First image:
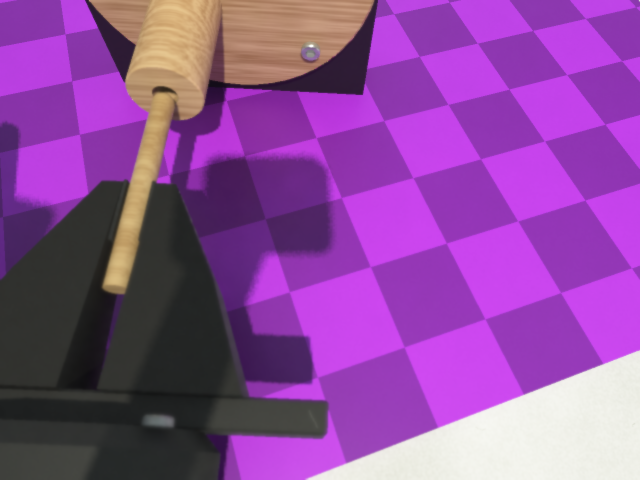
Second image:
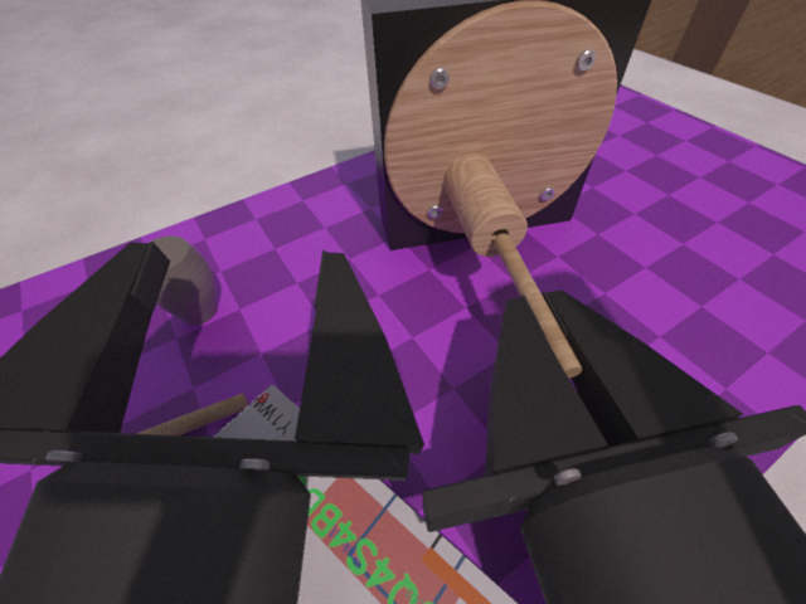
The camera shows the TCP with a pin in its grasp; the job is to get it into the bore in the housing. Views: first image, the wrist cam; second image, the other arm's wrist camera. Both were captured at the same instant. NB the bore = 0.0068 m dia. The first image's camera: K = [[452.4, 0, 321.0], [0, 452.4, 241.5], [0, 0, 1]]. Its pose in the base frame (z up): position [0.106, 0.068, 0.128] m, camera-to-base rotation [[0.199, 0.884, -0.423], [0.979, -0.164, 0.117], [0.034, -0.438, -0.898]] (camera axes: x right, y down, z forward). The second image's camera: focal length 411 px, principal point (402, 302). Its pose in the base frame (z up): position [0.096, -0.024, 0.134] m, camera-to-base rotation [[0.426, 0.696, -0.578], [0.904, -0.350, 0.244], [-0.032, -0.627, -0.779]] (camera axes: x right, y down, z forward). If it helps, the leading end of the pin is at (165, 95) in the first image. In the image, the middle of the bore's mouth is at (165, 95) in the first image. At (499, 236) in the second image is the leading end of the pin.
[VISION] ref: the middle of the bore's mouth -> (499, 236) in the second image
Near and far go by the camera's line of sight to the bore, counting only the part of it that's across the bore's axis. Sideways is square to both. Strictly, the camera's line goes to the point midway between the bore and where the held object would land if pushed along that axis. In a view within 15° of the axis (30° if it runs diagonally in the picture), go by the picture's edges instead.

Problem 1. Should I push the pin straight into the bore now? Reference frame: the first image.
Yes. It's lined up and straight, so push it straight in.
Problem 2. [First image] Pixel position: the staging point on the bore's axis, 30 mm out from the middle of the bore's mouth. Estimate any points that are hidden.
(141, 192)
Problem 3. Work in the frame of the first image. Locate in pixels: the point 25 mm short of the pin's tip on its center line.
(145, 175)
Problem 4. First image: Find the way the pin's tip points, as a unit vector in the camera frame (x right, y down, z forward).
[0.04, -0.90, 0.44]
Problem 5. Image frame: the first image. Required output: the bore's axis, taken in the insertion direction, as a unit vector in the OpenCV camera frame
[0.04, -0.90, 0.44]
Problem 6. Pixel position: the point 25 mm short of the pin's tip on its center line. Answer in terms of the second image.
(528, 290)
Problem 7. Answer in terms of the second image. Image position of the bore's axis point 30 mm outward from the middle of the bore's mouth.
(534, 303)
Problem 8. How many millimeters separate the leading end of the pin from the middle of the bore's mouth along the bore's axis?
0.2 mm
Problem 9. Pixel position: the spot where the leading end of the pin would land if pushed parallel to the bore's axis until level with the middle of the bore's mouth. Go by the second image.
(499, 236)
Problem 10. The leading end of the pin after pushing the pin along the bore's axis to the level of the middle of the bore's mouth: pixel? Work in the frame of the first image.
(165, 95)
